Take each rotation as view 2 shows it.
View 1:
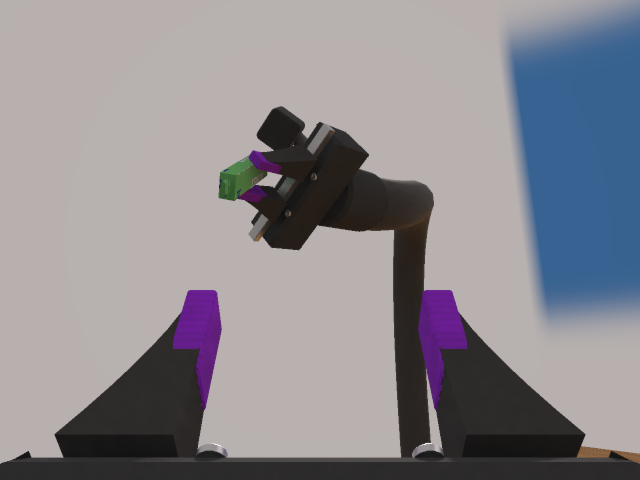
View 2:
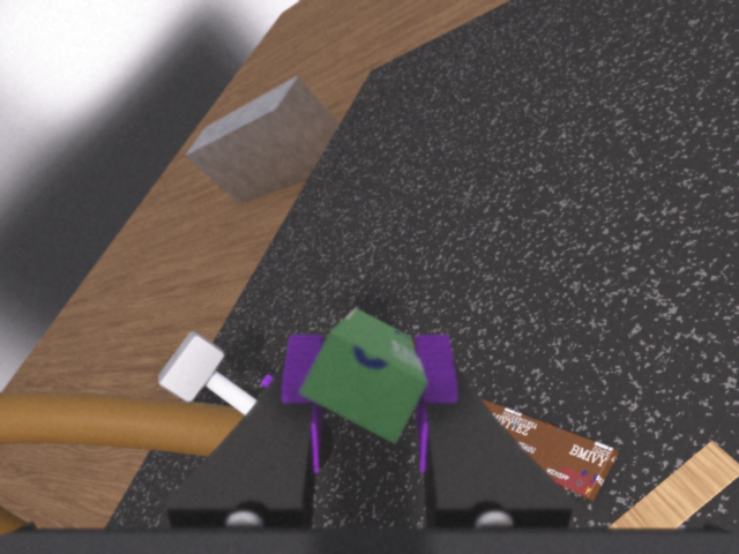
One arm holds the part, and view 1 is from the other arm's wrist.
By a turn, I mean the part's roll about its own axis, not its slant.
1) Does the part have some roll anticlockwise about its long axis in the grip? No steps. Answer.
No
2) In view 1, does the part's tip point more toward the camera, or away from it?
Toward
